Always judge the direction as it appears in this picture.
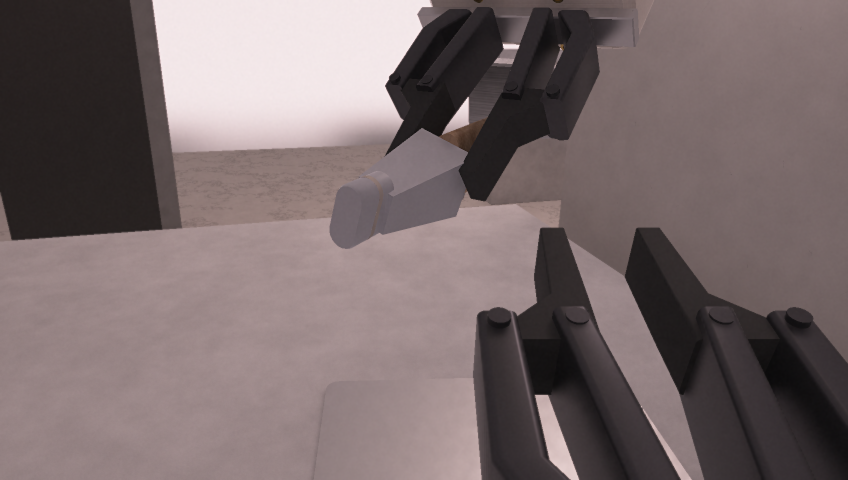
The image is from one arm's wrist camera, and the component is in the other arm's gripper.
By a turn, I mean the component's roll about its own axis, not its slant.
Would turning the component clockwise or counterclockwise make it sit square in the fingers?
counterclockwise
